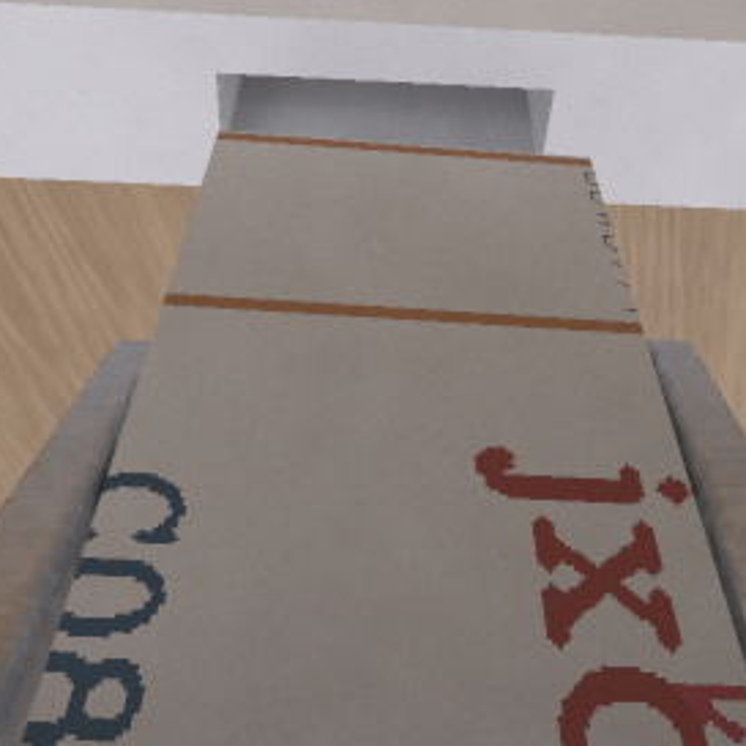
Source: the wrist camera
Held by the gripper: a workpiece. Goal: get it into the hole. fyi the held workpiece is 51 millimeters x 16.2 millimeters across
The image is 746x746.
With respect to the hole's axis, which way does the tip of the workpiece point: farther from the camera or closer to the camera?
farther

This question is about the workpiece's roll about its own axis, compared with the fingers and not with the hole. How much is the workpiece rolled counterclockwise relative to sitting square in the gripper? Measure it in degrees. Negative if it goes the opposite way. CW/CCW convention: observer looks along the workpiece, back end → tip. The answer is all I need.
-5.8

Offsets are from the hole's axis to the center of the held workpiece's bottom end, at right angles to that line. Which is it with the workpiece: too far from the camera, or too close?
Too close to the camera, 2.6 mm.

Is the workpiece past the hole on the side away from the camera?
No

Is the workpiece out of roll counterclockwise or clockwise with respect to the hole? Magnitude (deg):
clockwise, 1.9°

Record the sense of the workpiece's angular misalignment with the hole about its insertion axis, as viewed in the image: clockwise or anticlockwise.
clockwise

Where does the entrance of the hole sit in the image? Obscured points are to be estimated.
(384, 124)

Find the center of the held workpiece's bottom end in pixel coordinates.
(401, 190)

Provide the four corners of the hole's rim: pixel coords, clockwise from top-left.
(215, 72), (554, 89), (539, 172), (221, 158)

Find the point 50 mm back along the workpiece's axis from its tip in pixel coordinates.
(400, 478)

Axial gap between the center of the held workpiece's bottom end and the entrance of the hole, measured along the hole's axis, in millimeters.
18.3 mm

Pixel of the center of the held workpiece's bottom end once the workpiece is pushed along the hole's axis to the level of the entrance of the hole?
(402, 112)

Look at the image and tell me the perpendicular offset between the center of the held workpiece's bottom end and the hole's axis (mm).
3.9 mm
